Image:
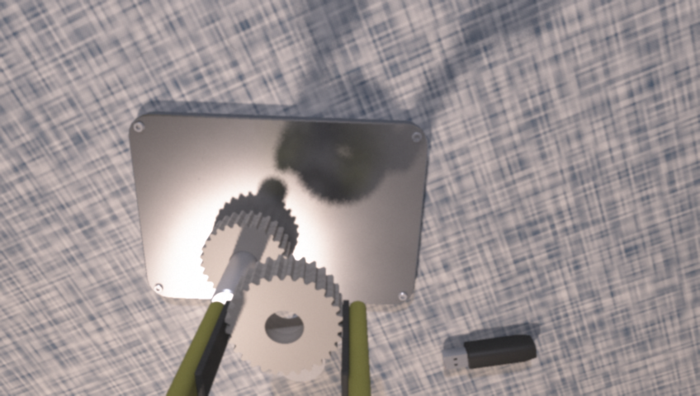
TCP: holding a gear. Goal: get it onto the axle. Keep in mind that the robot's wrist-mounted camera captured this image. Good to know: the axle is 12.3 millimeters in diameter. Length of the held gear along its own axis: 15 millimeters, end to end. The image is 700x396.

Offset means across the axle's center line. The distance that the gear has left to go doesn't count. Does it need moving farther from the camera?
Yes.
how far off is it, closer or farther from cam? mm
closer, 14.1 mm
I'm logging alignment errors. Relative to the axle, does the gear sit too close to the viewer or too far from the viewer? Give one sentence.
It sits too close to the viewer.
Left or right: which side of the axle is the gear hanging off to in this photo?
right
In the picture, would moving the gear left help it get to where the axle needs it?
Yes
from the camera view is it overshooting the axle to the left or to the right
to the right
